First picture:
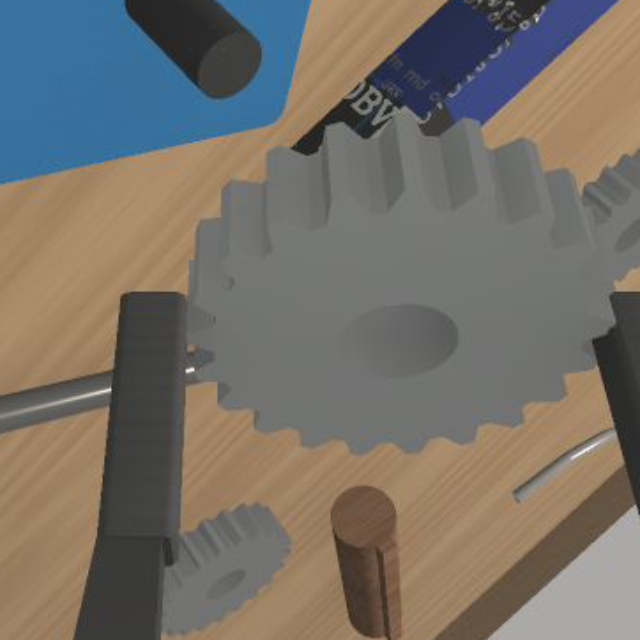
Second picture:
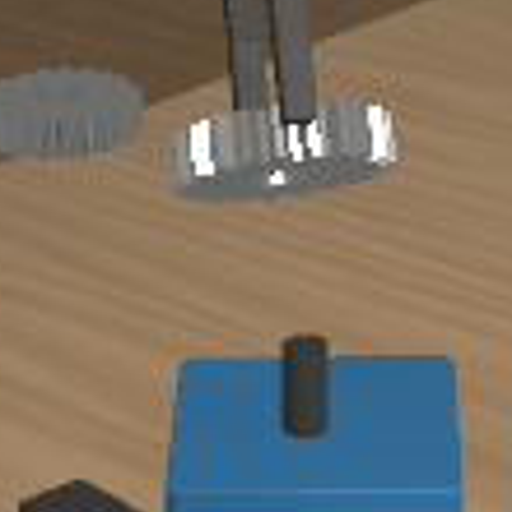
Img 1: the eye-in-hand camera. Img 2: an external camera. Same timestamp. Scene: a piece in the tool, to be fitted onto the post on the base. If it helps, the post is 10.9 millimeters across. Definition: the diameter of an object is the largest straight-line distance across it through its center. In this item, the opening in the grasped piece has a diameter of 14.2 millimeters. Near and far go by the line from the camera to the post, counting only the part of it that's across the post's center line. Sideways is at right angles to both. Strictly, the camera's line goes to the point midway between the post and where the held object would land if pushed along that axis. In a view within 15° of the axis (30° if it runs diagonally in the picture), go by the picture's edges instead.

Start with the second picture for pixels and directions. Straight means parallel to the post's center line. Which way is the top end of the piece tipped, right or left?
It's tipped left.
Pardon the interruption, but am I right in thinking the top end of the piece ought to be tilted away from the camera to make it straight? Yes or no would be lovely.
No
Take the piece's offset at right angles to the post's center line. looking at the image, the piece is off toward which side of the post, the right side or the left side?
the left side
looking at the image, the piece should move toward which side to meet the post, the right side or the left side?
the right side
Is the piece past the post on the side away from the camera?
Yes
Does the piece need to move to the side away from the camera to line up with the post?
No
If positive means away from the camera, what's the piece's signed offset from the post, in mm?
+1.0 mm
